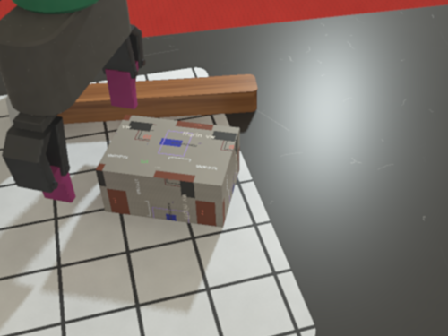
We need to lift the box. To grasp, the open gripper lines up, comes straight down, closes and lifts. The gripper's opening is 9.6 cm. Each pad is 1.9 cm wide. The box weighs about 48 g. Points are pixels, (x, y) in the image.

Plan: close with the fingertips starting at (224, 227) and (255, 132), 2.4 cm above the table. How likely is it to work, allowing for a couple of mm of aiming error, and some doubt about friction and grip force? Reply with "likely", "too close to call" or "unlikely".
too close to call
